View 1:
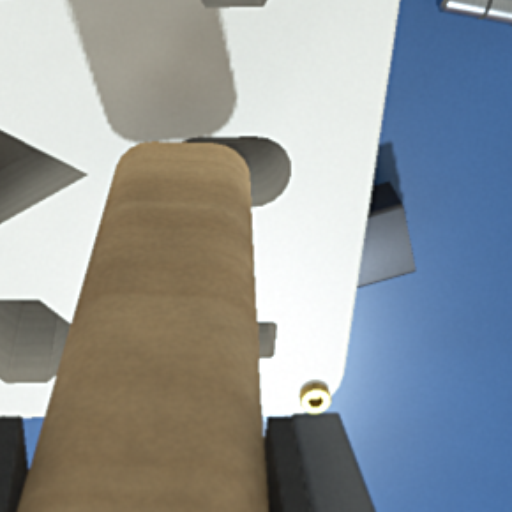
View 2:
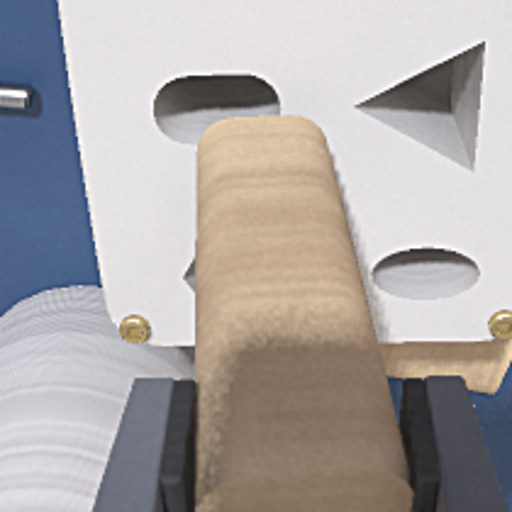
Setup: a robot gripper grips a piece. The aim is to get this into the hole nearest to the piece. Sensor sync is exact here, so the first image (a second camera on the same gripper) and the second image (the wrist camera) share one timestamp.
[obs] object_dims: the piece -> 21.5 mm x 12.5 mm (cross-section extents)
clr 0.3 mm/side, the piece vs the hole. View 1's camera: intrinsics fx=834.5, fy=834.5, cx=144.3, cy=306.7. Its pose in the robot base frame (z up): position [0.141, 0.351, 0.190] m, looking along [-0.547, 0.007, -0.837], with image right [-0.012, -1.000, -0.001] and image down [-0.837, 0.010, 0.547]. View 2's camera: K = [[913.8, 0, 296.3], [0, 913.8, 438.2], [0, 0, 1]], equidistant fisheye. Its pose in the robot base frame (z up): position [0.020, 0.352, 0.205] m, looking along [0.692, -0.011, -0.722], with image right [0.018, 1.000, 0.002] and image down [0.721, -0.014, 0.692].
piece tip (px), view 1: (181, 180)
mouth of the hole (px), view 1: (226, 173)
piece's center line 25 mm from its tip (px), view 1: (173, 257)
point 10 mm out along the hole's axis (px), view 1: (231, 198)
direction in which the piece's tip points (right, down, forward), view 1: [0.08, -0.54, 0.84]
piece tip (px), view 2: (262, 150)
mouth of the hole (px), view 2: (216, 109)
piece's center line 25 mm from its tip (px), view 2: (271, 228)
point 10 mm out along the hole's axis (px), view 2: (212, 133)
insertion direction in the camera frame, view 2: [0.00, -0.69, 0.72]
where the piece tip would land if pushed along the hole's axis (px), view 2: (263, 125)
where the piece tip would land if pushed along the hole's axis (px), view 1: (179, 155)

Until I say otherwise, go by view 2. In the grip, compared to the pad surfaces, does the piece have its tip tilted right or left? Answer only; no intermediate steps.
left

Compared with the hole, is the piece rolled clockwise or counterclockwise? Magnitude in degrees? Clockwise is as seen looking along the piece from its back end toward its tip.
1° clockwise

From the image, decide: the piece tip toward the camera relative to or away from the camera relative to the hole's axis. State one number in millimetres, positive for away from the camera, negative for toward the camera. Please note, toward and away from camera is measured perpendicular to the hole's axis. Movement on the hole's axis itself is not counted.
2.0

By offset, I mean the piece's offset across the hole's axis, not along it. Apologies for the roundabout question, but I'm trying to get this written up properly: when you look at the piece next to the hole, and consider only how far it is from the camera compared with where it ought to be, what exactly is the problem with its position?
It's too far from the camera

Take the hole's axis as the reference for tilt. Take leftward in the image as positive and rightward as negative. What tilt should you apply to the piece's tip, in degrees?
-5°

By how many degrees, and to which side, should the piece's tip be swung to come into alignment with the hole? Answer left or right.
5 degrees, right

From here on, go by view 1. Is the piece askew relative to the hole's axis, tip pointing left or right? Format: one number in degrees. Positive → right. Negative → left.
5

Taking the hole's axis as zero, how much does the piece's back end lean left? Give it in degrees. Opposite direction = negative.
5
